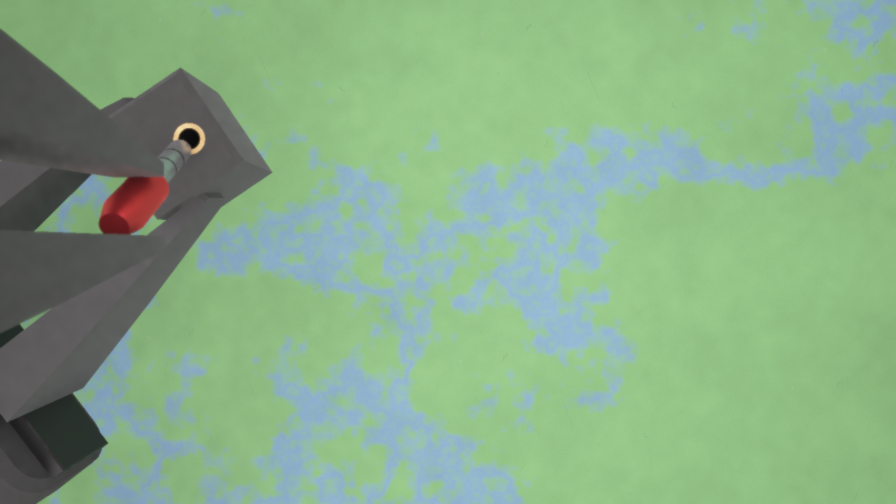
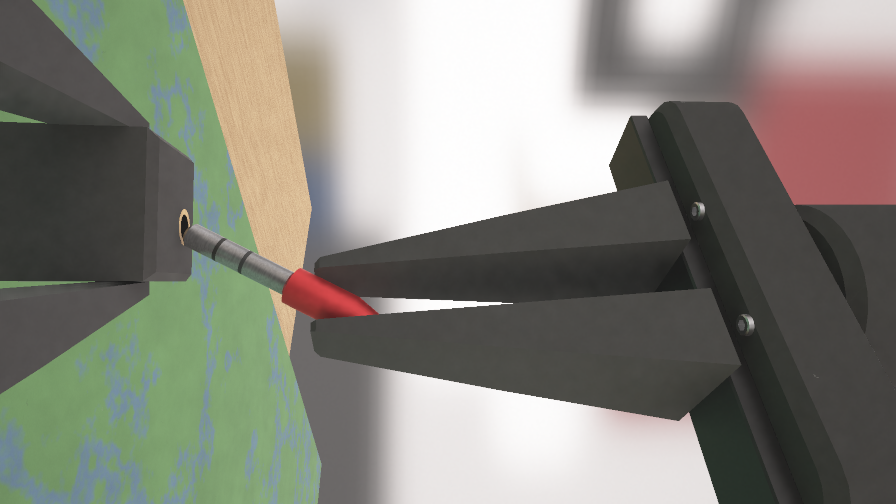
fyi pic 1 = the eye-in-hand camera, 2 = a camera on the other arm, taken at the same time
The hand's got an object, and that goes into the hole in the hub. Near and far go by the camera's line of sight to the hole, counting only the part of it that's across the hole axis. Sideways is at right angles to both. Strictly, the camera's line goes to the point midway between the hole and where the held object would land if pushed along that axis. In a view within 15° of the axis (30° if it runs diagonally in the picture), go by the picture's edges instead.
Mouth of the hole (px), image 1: [189, 138]
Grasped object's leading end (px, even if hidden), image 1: [181, 148]
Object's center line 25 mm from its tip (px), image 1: [154, 179]
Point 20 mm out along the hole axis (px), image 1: [157, 125]
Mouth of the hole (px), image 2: [184, 227]
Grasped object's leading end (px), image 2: [188, 233]
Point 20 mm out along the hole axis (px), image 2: [264, 228]
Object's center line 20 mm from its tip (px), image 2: [257, 268]
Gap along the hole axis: 1.9 mm
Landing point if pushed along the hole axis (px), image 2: [180, 233]
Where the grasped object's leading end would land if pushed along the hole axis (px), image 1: [184, 149]

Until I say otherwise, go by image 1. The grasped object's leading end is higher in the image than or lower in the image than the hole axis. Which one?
Lower

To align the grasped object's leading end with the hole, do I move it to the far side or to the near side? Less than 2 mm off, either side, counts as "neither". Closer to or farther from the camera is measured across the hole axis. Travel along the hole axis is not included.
neither

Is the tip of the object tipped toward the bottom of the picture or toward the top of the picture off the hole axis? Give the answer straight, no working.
Up

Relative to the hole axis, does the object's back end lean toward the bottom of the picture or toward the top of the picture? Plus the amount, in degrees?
23 degrees down

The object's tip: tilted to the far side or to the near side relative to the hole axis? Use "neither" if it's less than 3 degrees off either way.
Far side

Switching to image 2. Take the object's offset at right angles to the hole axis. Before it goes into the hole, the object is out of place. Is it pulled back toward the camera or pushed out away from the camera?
Pulled back

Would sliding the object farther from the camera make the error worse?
No

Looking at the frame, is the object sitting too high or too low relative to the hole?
Too low
